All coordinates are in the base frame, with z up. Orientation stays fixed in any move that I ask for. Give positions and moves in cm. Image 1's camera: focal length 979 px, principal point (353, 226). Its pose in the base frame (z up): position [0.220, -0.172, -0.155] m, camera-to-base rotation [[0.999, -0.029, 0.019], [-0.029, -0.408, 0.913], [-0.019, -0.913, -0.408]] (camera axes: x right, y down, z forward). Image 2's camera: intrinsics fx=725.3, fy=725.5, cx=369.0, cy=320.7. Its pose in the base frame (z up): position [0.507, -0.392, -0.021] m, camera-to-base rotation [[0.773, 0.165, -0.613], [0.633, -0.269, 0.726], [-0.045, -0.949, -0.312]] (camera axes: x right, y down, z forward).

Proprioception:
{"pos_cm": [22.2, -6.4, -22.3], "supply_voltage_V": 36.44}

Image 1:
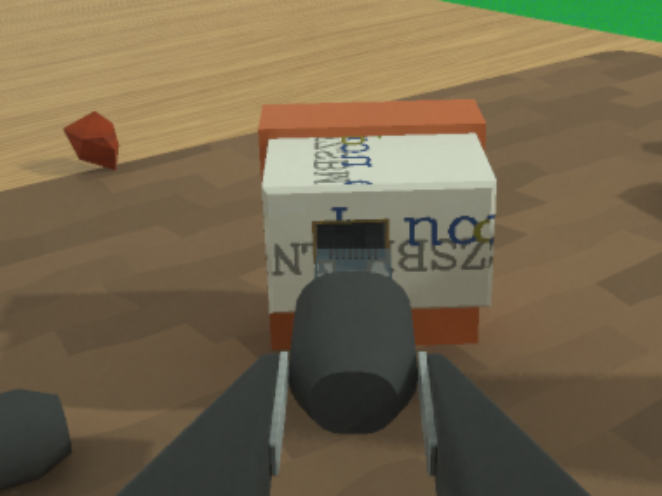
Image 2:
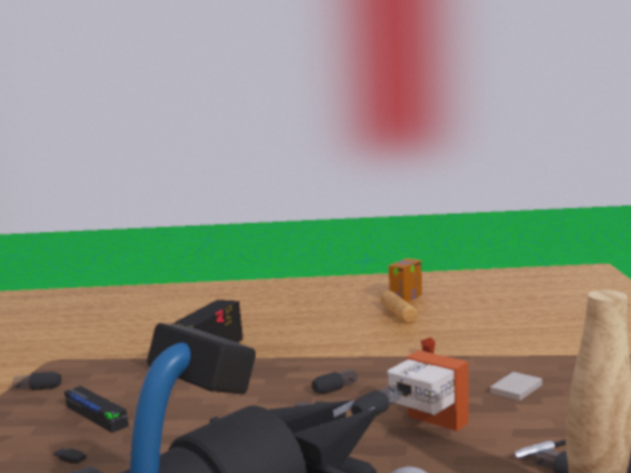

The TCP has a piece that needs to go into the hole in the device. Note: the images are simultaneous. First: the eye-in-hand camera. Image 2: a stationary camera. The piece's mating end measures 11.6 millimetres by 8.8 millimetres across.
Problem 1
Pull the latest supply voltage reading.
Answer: 36.44 V
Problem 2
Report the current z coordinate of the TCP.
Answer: -22.3
